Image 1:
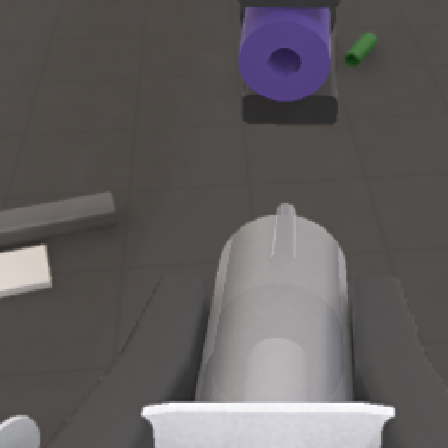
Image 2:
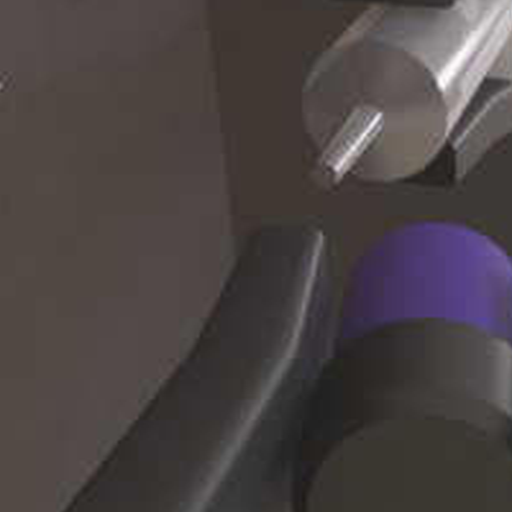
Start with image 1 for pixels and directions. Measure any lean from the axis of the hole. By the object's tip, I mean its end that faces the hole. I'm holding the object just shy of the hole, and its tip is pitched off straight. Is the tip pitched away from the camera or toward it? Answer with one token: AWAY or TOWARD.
AWAY
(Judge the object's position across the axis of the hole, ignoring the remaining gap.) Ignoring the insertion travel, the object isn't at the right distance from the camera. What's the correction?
Bring it closer to the camera.
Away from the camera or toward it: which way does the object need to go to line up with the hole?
toward
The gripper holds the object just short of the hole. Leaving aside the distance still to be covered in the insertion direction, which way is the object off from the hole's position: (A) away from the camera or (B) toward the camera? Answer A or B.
A
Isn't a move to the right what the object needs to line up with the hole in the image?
No
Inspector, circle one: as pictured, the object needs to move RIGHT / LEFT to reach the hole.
Left
